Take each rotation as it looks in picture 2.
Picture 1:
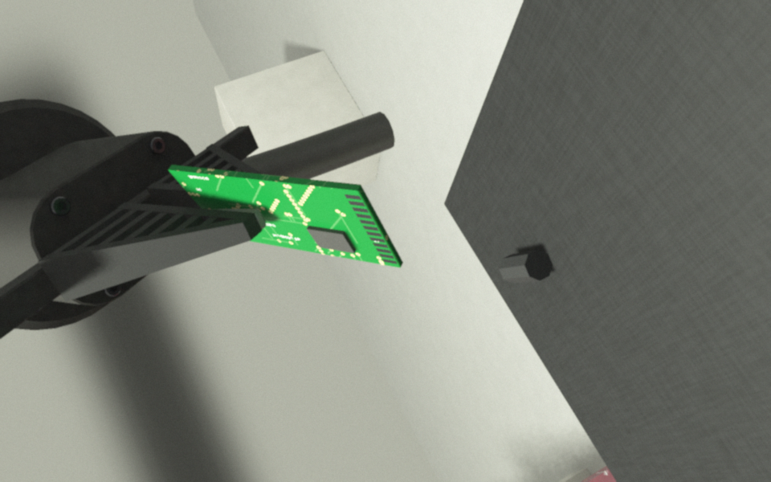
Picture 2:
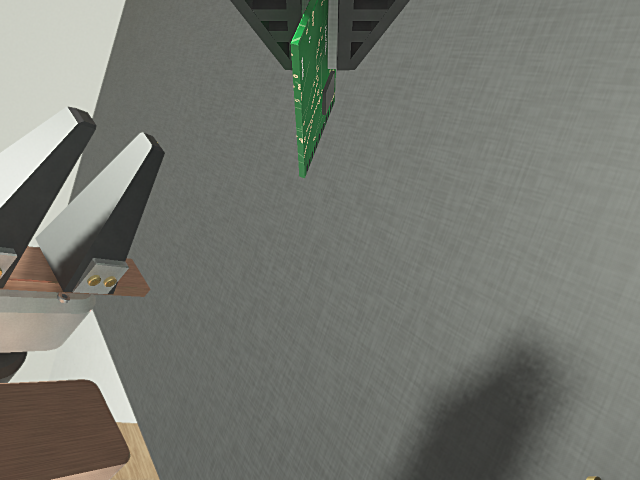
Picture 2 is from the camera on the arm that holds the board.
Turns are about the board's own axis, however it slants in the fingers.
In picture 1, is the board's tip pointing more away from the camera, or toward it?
Toward
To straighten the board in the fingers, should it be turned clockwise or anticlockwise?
Anticlockwise
